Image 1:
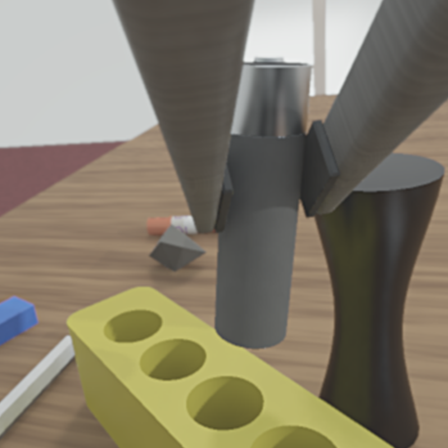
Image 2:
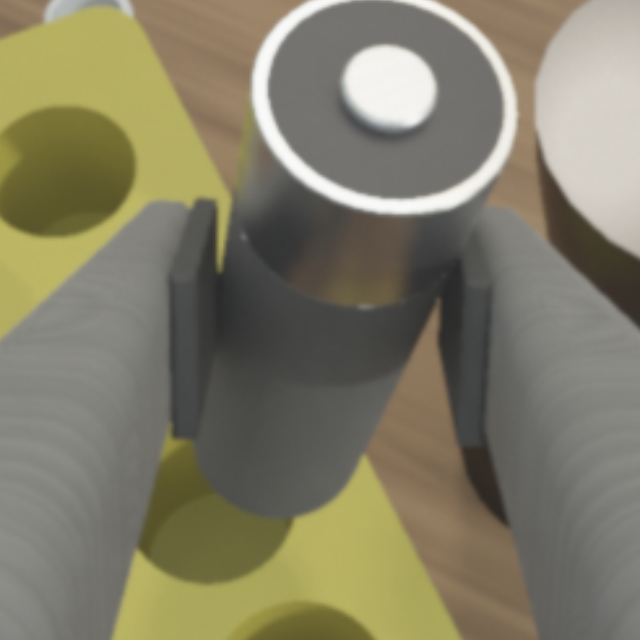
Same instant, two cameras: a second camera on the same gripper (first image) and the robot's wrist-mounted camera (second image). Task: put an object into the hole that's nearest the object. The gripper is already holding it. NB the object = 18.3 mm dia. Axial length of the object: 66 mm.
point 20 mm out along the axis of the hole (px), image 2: (199, 439)
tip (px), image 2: (277, 437)
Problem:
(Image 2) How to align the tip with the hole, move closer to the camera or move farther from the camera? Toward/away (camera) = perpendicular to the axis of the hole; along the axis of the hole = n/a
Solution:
farther
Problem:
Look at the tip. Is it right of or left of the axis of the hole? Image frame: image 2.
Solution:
right
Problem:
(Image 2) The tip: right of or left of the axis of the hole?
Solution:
right
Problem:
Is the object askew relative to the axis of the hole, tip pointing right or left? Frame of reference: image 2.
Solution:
left
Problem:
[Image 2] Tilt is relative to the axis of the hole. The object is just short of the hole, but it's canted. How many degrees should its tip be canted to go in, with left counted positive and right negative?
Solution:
-7.6°
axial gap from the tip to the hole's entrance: 21.3 mm
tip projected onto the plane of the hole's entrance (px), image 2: (280, 499)
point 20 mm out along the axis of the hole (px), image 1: (217, 339)
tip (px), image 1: (249, 329)
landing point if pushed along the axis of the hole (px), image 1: (255, 396)
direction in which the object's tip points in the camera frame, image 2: [-0.13, 0.47, 0.87]
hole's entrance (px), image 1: (224, 401)
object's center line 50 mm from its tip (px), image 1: (263, 134)
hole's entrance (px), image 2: (210, 497)
